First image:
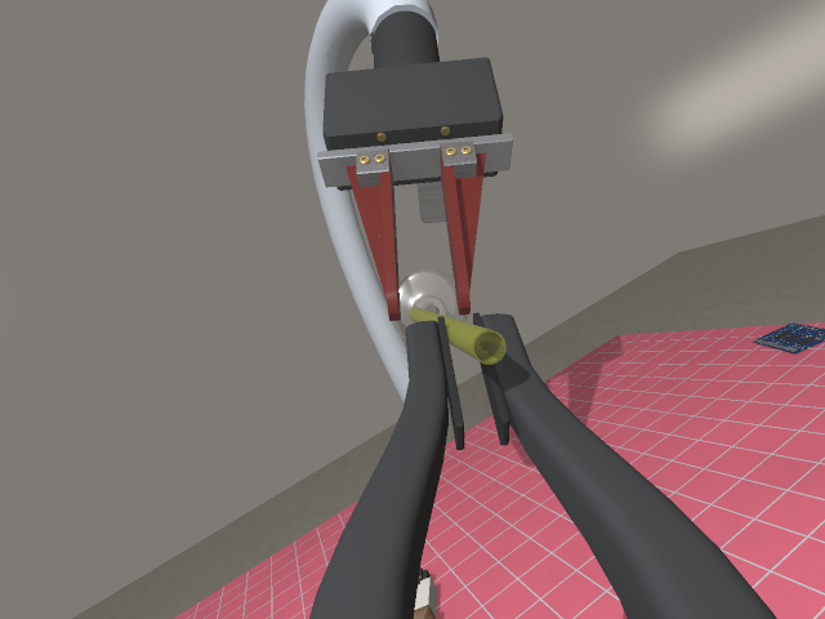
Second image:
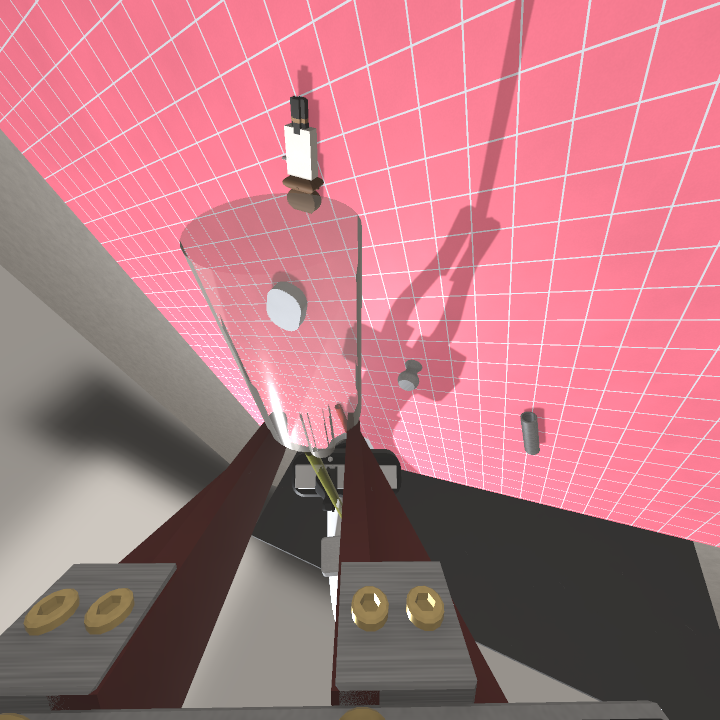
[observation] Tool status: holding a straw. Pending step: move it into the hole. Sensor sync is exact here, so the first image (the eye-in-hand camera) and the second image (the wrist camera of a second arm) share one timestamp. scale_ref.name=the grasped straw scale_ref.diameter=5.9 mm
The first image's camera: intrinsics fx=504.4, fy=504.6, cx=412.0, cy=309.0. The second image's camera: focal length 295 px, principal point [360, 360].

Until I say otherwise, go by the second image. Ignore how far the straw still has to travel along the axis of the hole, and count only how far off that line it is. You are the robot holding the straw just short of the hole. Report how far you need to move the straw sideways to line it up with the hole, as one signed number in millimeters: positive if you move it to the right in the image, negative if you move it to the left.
+6.2 mm
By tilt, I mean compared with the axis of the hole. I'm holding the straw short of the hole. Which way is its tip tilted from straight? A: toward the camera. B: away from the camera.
B
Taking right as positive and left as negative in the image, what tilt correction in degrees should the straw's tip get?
5°
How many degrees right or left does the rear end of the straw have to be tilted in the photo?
5° left.
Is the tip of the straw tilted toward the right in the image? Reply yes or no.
no
